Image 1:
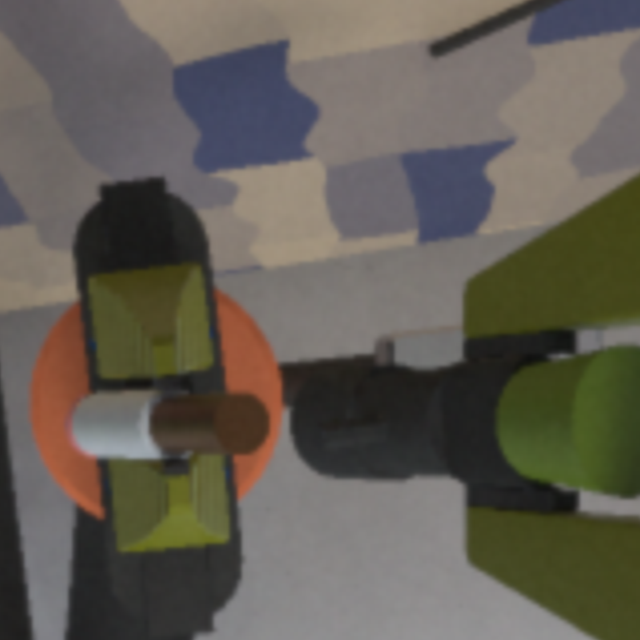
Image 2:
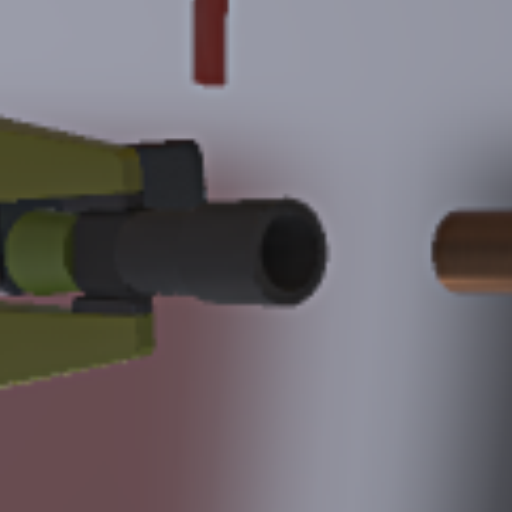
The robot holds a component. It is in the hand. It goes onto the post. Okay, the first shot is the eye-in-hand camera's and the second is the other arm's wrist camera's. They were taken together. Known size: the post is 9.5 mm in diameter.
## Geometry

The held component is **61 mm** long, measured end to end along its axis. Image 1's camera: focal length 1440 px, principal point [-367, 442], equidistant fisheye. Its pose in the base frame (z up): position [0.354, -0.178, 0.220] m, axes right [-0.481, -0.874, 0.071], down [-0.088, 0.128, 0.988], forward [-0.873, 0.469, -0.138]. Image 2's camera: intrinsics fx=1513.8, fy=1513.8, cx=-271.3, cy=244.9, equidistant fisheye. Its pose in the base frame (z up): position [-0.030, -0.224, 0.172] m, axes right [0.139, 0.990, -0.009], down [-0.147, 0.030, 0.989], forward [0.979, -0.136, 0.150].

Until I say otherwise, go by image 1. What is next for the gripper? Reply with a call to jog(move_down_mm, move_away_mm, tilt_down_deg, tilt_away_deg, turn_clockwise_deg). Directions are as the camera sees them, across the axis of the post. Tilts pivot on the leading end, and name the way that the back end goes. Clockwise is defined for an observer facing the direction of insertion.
jog(0.0, 0.0, 0, 0, 0)
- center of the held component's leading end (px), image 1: [335, 423]
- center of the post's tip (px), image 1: [242, 423]
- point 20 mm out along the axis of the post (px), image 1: [302, 423]
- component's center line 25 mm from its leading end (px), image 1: [435, 422]
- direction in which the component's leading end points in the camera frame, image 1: [-0.01, -0.01, 1.00]
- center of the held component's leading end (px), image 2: [290, 252]
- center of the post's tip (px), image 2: [459, 251]
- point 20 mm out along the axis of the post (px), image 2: [341, 252]
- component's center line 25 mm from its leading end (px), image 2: [174, 252]
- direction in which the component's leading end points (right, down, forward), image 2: [0.35, 0.00, -0.94]
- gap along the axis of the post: 30 mm
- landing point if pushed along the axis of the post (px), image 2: [459, 251]
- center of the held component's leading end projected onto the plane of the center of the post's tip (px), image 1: [242, 423]
